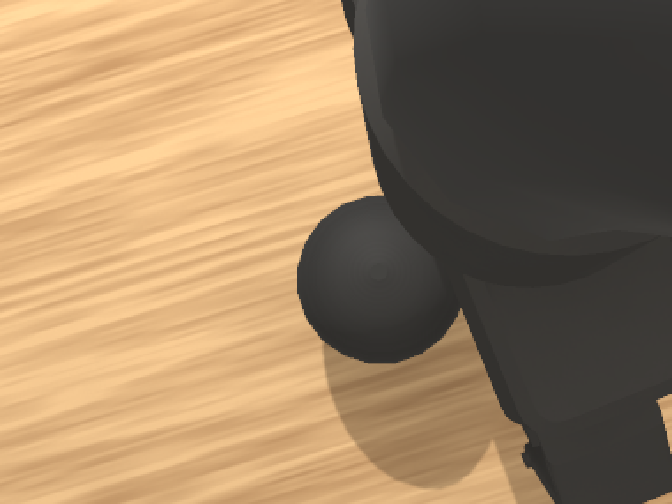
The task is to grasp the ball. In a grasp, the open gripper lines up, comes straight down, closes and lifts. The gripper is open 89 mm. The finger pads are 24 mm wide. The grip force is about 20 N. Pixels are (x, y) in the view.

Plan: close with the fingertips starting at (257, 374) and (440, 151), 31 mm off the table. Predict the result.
It's held firmly, and lifts cleanly.
